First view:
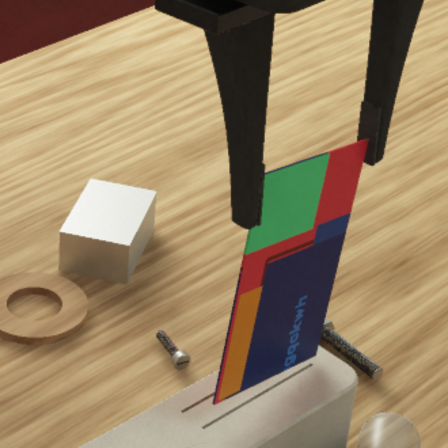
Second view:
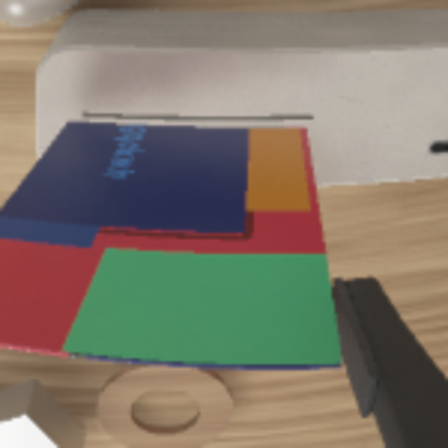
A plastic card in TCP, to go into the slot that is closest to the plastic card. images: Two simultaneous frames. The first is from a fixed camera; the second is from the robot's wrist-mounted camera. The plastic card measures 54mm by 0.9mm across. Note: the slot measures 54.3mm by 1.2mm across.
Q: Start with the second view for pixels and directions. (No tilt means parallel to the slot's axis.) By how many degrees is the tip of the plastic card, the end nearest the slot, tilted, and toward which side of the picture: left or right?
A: 7.3° to the right
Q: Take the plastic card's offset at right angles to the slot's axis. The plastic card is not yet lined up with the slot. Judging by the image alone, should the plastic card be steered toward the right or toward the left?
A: Toward the right
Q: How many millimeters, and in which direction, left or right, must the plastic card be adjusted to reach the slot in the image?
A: 3.2 mm, right
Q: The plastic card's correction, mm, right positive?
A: 3.2 mm
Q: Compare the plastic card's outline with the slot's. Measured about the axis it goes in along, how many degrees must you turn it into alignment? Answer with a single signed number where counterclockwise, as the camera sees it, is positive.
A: -1.9 degrees
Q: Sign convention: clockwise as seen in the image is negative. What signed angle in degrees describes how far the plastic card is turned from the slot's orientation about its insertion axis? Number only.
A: 1.9
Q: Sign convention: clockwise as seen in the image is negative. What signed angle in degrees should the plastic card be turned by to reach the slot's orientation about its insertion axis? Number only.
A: -1.9
